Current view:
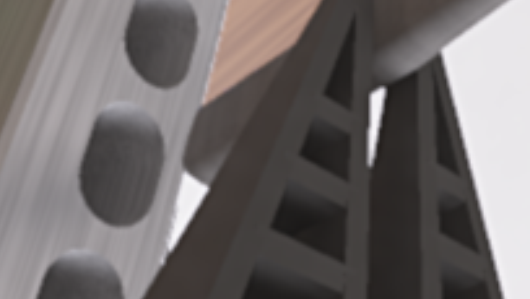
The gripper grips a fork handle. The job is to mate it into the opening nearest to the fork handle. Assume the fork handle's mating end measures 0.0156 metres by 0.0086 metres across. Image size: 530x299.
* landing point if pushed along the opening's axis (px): (131, 176)
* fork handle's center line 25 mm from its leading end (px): (292, 93)
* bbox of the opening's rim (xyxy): [78, 101, 164, 227]
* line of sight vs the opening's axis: 42 degrees

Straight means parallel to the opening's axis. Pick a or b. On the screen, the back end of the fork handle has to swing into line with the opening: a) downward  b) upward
a

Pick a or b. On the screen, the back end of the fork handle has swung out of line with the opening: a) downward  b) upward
b
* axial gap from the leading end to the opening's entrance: 16.2 mm
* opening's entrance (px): (124, 162)

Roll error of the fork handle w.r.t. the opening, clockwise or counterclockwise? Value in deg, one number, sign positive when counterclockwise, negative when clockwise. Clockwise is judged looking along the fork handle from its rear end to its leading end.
-2
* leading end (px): (197, 153)

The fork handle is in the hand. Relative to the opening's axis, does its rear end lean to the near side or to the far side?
near side

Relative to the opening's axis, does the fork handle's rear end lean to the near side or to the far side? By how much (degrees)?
5 degrees to the near side
